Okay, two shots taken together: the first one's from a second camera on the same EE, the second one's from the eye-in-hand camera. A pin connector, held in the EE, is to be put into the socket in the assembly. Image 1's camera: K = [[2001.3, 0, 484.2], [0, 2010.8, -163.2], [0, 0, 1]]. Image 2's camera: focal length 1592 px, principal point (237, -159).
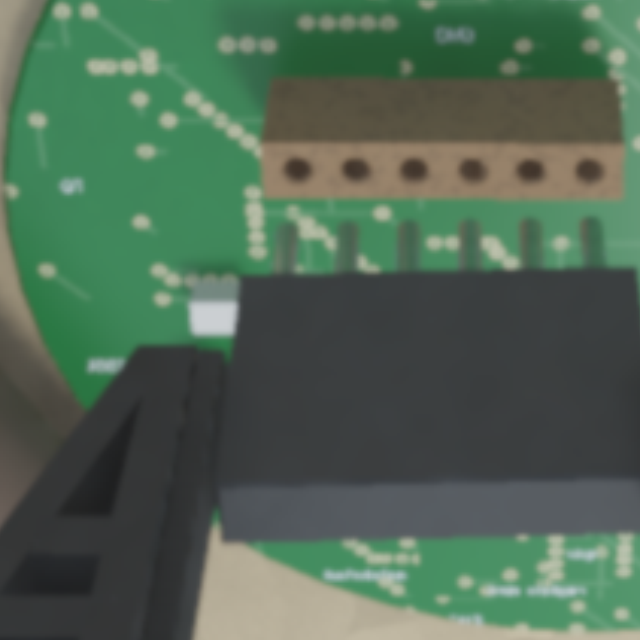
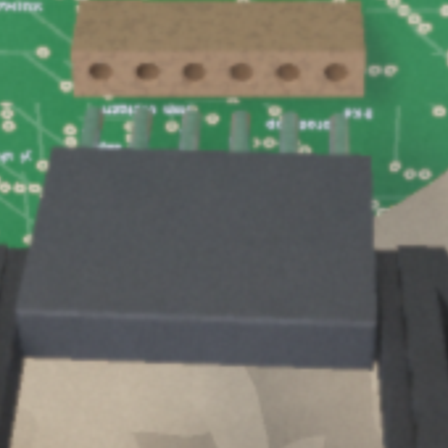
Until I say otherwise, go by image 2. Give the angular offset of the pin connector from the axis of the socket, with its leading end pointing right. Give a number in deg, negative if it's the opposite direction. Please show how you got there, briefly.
Leading end at (216, 117)
30 mm back along its center line: (195, 341)
If it were straight, that would be at (208, 339)
The difference has a component of 12.5 px left
At about 11.42 px/mm, that's 12.5 / 11.42 = 1.1 mm
Its back end leans asin(1.1 / 30) = 2° that way, so its leading end points right
Final answer: 2
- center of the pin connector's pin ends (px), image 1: (439, 228)
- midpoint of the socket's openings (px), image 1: (442, 171)
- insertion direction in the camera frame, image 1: [0.01, -0.50, 0.87]
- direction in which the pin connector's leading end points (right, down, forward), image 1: [-0.02, -0.49, 0.87]
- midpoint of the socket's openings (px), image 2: (218, 74)
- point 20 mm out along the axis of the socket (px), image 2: (213, 202)
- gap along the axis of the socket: 7.3 mm
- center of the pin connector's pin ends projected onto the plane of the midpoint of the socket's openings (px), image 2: (218, 73)
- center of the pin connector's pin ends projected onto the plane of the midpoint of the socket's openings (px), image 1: (442, 172)

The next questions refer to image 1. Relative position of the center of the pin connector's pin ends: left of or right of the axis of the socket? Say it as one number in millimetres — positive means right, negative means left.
0.0
